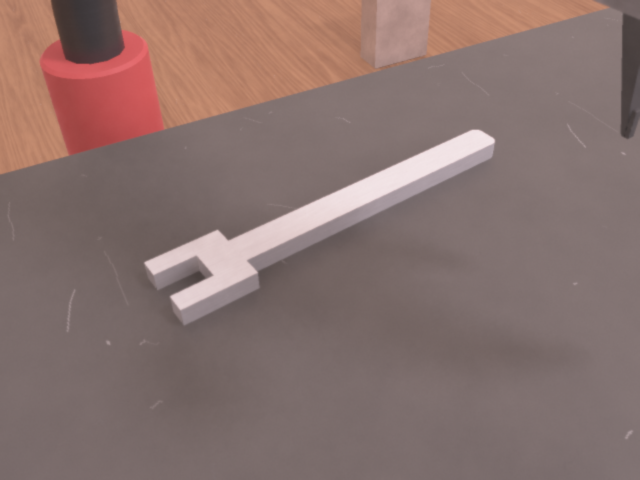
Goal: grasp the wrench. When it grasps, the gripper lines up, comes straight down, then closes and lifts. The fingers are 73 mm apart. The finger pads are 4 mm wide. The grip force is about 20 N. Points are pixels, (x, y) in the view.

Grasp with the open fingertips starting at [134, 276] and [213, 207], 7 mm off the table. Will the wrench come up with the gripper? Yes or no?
No
